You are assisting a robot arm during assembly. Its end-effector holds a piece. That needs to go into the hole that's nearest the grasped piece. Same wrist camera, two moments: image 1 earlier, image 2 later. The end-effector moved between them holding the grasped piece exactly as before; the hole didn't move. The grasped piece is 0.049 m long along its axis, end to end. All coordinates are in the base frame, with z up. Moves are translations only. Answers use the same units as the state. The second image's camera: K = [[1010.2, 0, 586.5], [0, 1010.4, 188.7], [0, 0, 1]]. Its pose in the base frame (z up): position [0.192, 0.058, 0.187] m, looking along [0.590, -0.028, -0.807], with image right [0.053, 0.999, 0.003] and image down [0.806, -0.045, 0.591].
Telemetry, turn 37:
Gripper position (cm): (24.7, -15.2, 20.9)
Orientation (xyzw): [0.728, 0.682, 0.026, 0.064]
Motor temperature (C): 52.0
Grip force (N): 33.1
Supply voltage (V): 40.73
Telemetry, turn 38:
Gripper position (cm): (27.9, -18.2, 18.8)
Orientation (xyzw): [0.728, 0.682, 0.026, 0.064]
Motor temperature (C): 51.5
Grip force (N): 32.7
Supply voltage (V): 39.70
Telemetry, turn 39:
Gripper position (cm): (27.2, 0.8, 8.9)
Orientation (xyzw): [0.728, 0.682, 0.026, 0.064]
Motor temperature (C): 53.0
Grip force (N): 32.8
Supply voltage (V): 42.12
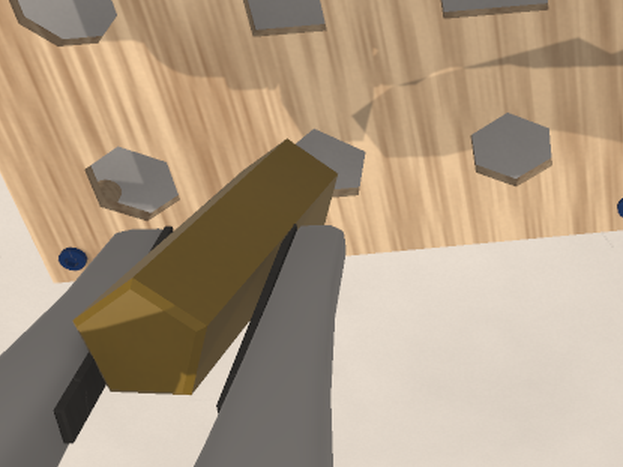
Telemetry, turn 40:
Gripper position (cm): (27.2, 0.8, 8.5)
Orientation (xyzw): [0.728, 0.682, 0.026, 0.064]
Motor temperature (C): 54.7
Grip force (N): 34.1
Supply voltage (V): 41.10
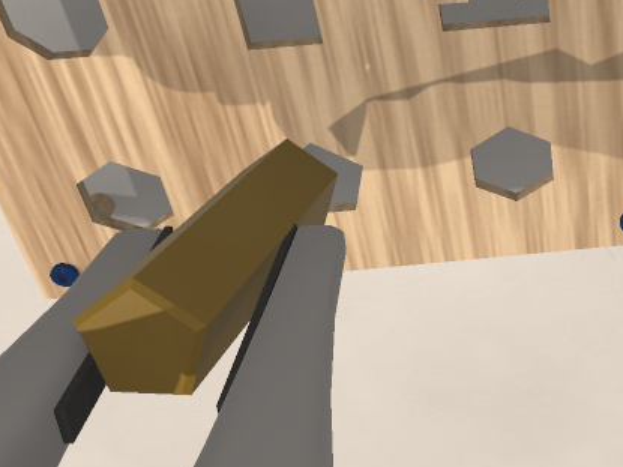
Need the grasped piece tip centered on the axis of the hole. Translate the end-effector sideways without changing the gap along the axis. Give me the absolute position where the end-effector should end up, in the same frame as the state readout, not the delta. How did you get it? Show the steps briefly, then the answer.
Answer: Now at (27.2, 0.8, 8.5)
Move by (1.0, 0.0, 0.0)
x: 27.2 + 1.0 = 28.2
y: 0.8 + 0.0 = 0.8
z: 8.5 + 0.0 = 8.5
So: (28.2, 0.8, 8.5)
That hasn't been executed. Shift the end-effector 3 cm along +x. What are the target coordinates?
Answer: (30.2, 0.8, 8.5)
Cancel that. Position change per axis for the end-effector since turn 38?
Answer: (-0.7, 19.0, -10.3)
